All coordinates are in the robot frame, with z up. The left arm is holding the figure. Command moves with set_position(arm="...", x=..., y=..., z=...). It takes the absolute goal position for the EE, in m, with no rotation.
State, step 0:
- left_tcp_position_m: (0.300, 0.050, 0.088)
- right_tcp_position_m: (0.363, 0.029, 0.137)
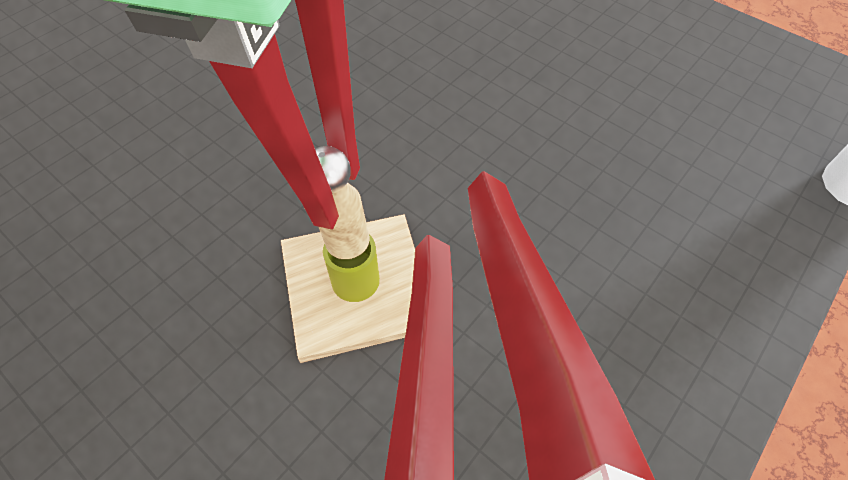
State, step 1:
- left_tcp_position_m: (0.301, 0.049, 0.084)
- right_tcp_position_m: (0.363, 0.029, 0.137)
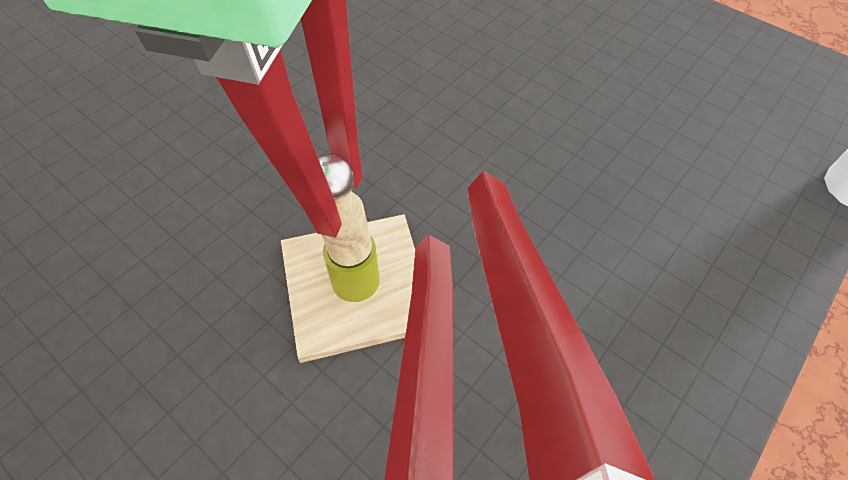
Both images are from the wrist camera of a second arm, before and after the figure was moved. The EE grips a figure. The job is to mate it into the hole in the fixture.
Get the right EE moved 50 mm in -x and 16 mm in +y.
set_position(arm="right", x=0.313, y=0.045, z=0.137)
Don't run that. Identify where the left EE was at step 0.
(0.300, 0.050, 0.088)
